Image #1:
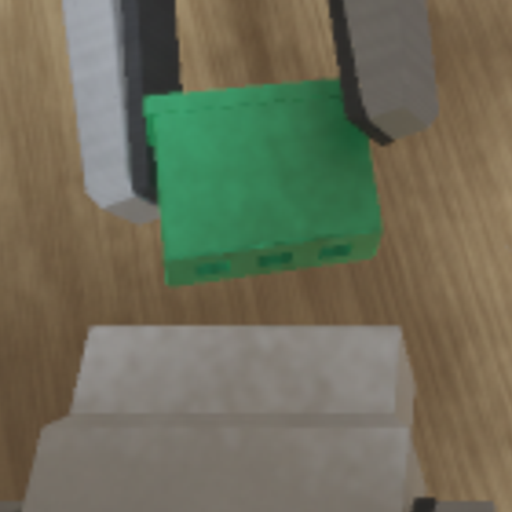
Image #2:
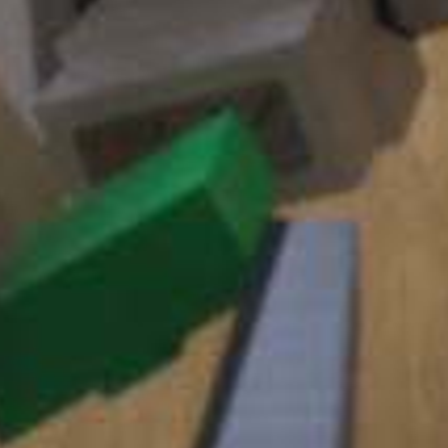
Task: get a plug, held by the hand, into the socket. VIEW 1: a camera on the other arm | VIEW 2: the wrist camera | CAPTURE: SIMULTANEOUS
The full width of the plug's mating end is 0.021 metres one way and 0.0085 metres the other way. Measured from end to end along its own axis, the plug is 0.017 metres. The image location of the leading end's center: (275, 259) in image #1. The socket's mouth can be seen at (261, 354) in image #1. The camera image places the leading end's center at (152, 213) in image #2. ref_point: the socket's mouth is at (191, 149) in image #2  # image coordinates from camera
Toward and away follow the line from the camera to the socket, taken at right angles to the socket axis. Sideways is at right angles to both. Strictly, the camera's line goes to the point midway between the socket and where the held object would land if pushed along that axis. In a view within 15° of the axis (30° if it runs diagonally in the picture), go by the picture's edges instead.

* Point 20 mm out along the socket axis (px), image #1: (288, 164)
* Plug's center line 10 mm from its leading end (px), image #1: (264, 166)
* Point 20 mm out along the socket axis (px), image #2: (100, 293)
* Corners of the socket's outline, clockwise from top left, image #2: (68, 129), (282, 75), (318, 169), (105, 218)
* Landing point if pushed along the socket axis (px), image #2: (192, 150)
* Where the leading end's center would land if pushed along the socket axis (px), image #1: (261, 354)
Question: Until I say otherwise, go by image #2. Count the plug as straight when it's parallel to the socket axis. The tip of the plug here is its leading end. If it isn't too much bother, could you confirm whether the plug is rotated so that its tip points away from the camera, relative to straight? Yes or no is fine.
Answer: Yes
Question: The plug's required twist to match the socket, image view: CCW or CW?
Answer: CW
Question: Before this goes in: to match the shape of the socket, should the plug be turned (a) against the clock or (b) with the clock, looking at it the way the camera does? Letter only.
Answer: b
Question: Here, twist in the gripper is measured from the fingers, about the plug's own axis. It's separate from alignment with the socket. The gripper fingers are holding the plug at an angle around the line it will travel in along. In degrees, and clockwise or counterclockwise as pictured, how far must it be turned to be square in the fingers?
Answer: 30 degrees, clockwise
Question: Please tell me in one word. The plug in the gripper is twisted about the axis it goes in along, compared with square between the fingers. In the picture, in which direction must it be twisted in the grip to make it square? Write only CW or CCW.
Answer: CW
